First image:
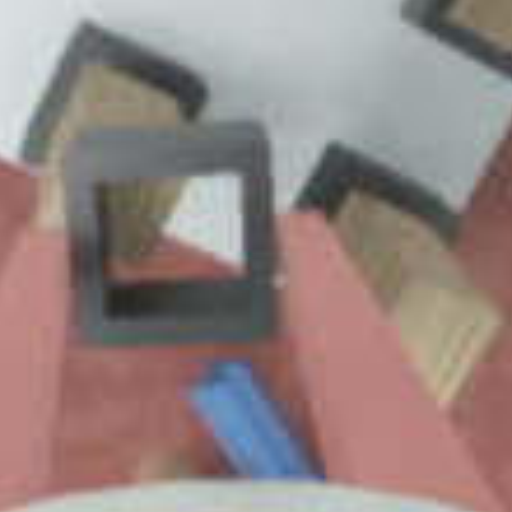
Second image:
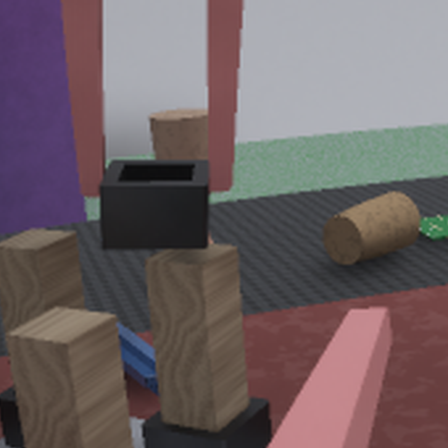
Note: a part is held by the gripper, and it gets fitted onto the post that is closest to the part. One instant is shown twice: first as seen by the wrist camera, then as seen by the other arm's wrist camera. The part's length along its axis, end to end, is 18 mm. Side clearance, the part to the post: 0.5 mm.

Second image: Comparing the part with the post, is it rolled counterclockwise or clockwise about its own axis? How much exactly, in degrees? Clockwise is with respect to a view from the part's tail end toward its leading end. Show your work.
Across its leading end, its midline runs from [106, 233] to [208, 233]
Matched to the post, that would run from [116, 225] to [201, 241]
So it's rolled about 30° counterclockwise
Answer: Counterclockwise, 30 degrees

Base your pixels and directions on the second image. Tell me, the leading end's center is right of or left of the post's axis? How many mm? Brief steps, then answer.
Leading end at [157, 233], post at [191, 252]
Gap along the axis ≈ 5.8 mm
Pushed straight on, it lands at [159, 253]
Its miss has a component of 32.1 px left
Scale that way ≈ 3.56 px/mm
Offset = 32.1 / 3.56 = 9.0 mm
Answer: Left, 9.0 mm

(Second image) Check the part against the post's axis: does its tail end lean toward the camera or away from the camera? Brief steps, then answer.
If it were straight, the part would be seen about 75° from end-on
It's seen about 72° from end-on
Its tail end leans 75 - 72 = 3° toward the camera, so its leading end points away from the camera
Answer: Toward

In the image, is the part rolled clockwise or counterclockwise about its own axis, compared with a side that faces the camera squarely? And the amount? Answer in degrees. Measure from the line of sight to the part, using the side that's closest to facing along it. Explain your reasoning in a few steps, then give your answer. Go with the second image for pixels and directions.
Across its leading end, its midline runs from [106, 233] to [208, 233]
Square to the camera, that would run from [106, 234] to [208, 231]
So it's rolled about 4° clockwise
Answer: Clockwise, 4 degrees

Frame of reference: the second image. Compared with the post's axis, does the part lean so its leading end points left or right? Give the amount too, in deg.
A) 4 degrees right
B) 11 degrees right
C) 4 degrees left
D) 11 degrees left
C

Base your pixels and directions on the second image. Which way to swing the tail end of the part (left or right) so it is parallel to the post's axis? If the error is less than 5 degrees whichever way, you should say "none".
none
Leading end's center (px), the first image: [174, 215]
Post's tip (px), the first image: [113, 197]
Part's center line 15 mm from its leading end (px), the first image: [172, 243]
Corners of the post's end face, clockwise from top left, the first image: [84, 117], [194, 169], [141, 273], [32, 224]
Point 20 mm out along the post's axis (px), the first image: [113, 237]
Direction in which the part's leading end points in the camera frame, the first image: [0.05, -0.34, 0.94]
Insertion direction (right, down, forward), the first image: [-0.02, -0.38, 0.93]
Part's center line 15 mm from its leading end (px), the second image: [157, 181]
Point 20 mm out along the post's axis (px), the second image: [186, 182]
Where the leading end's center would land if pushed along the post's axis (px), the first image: [172, 204]
